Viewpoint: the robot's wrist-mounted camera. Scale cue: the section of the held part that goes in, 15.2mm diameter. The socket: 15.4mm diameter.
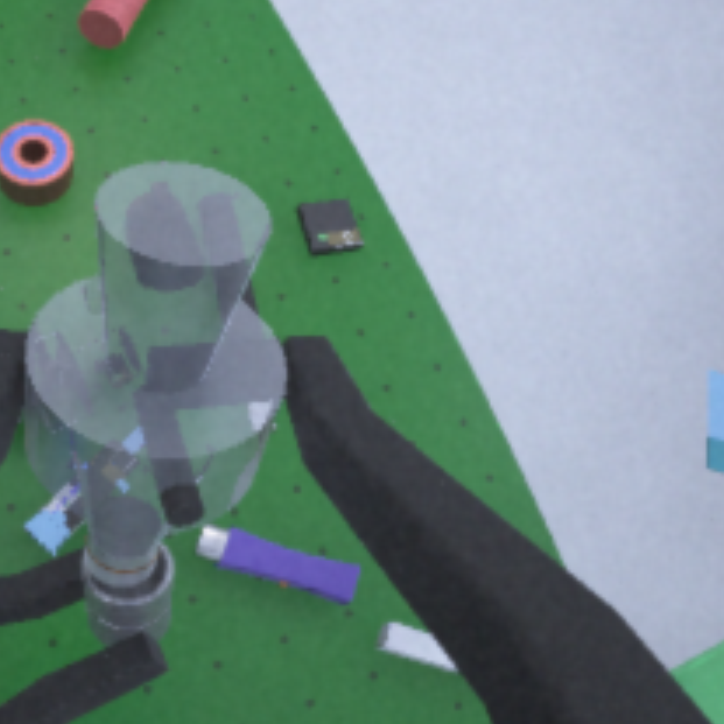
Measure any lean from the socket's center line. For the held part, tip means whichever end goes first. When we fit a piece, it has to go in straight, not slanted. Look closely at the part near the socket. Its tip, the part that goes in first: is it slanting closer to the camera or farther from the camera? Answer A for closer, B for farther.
B

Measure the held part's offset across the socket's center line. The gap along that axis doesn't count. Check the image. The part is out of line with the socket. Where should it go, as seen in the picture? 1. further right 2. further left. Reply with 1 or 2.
1

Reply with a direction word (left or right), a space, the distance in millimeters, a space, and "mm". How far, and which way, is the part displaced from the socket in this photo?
left 1.5 mm

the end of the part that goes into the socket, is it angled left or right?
left
